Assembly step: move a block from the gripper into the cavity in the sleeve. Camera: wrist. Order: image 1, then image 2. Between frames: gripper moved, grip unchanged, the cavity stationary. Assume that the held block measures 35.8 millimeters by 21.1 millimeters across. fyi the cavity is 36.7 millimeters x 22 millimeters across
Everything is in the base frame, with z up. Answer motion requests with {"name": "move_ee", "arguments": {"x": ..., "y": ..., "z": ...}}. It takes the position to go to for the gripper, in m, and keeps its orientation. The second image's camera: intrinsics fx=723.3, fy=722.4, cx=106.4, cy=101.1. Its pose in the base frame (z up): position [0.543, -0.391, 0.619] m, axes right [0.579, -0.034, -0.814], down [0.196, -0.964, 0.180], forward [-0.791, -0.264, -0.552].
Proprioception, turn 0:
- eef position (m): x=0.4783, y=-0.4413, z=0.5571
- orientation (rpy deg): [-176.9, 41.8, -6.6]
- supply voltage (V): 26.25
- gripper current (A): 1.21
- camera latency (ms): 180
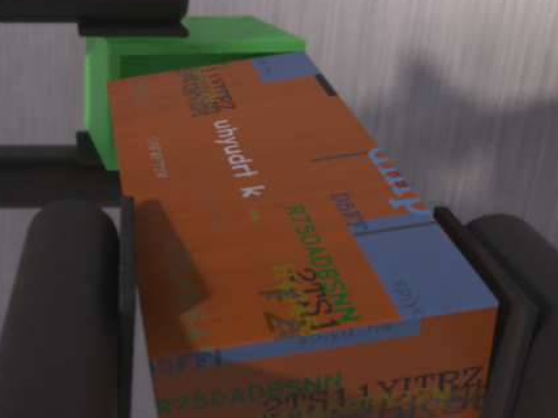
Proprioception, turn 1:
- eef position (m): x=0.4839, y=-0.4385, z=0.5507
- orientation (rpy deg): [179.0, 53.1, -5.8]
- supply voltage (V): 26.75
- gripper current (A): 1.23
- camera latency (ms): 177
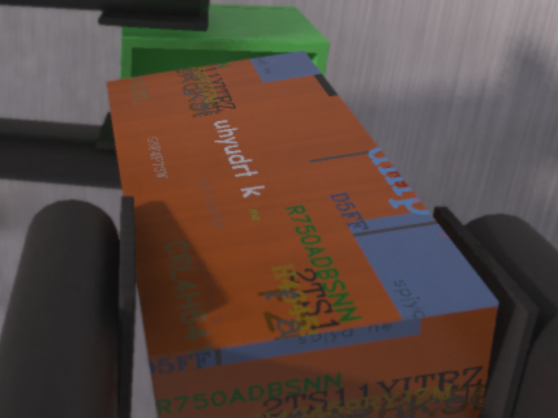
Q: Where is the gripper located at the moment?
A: x=0.4839, y=-0.4385, z=0.5507
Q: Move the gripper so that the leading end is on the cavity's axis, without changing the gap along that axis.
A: {"name": "move_ee", "arguments": {"x": 0.4860, "y": -0.4406, "z": 0.5477}}
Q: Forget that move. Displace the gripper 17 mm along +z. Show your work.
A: Now at x=0.4839, y=-0.4385, z=0.5507
Move by x=0.0000, y=0.0000, z=0.0170
x: 0.4839 + 0.0000 = 0.4839
y: -0.4385 + 0.0000 = -0.4385
z: 0.5507 + 0.0170 = 0.5677
Answer: {"name": "move_ee", "arguments": {"x": 0.4839, "y": -0.4385, "z": 0.5677}}
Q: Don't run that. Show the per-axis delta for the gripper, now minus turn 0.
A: x=0.0056, y=0.0028, z=-0.0064
